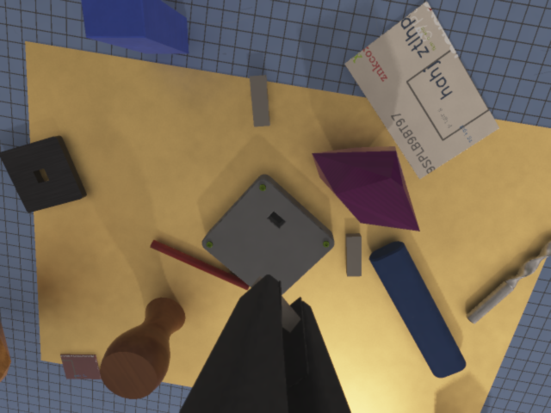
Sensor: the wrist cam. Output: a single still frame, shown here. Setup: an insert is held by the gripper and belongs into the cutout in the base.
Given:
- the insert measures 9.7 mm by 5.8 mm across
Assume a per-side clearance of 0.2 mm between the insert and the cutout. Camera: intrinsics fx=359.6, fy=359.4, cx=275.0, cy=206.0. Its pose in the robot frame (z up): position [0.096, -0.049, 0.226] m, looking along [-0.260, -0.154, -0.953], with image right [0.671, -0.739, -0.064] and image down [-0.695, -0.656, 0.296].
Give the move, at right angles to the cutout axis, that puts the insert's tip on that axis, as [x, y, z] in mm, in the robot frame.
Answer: [0.0, 0.0, 0.0]
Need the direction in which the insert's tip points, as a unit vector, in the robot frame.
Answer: [-0.35, 0.14, -0.93]
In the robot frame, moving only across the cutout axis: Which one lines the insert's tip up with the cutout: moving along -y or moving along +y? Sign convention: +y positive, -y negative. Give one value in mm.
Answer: 0.0
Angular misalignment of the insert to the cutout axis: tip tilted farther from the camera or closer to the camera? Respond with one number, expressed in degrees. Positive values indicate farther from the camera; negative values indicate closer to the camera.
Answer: 13
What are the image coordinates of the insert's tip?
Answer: [263, 288]
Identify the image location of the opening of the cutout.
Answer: [276, 219]
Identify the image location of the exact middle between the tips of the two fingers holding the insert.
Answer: [275, 301]
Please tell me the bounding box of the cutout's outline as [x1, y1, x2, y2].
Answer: [267, 211, 285, 228]
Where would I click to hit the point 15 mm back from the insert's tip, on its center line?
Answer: [273, 301]
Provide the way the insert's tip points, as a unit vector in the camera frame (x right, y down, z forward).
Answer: [-0.28, -0.13, 0.95]
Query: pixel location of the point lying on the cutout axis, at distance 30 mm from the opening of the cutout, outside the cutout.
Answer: [273, 237]
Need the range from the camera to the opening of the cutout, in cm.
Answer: 23.0 cm
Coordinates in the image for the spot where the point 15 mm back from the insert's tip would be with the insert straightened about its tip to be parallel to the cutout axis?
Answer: [259, 308]
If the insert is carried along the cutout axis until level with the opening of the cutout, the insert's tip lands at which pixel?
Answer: [276, 219]
